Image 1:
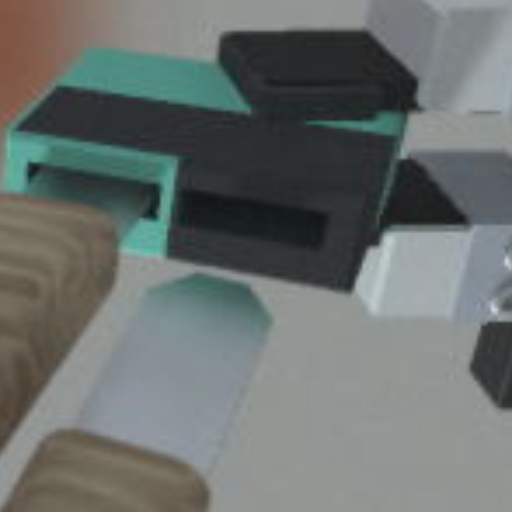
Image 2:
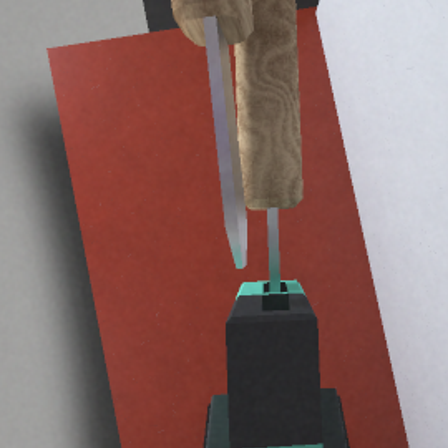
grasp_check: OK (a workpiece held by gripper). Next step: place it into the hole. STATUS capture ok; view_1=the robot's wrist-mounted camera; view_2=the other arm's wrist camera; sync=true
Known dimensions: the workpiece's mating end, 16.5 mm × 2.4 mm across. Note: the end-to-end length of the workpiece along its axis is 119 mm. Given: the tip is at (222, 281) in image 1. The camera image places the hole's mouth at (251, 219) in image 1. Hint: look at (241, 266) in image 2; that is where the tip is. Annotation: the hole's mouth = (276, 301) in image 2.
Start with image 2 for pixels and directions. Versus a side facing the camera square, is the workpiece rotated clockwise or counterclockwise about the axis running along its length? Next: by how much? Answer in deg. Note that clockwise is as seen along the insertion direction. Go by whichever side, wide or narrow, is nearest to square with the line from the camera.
7° clockwise
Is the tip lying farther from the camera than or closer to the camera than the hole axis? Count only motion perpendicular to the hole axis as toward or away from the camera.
Farther
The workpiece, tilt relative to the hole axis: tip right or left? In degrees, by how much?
4° right
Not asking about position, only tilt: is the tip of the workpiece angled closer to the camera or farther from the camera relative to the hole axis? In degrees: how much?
0°
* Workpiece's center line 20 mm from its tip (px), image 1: (184, 358)
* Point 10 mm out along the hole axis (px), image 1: (234, 248)
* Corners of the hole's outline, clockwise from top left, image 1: (182, 187), (329, 213), (321, 251), (177, 225)
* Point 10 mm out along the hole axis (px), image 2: (274, 250)
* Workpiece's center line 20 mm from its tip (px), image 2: (230, 166)
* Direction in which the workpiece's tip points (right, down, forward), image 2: [0.11, 0.99, -0.01]
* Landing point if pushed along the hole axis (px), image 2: (242, 302)
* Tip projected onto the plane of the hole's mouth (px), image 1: (234, 260)
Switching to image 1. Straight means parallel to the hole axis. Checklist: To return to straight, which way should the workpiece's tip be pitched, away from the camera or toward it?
The tip should be pitched 4° away from the camera.
